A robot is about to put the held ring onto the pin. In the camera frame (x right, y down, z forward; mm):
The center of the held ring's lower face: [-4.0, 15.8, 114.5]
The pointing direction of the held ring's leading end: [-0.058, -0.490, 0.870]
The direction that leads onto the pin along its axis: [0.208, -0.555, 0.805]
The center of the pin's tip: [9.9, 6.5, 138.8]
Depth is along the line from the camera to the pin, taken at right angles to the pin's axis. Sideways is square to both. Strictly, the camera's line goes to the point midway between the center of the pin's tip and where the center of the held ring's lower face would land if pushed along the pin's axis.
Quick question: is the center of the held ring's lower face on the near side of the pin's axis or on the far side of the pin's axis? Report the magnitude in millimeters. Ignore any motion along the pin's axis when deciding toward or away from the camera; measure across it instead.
Near side, 4.3 mm
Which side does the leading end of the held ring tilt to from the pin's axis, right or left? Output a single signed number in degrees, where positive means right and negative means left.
-14
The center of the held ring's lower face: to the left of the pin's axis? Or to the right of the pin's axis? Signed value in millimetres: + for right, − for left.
-9.4
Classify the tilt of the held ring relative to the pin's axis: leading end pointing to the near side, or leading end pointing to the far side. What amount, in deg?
Far side, 9 degrees
